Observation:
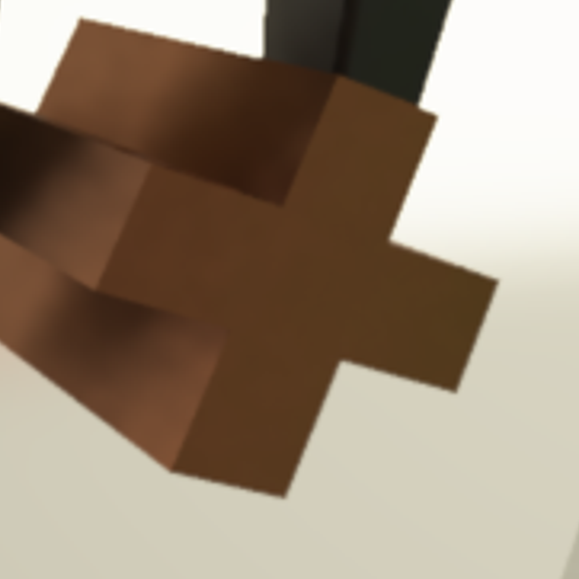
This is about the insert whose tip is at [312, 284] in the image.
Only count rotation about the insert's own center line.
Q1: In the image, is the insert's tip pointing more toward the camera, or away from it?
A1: Toward
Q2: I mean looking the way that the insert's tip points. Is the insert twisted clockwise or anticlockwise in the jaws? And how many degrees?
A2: 19° anticlockwise
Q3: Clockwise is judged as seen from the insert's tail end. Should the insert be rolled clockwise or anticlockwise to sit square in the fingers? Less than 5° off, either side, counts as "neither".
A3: Clockwise
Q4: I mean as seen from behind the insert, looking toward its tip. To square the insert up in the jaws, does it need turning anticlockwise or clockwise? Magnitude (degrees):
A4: 19° clockwise
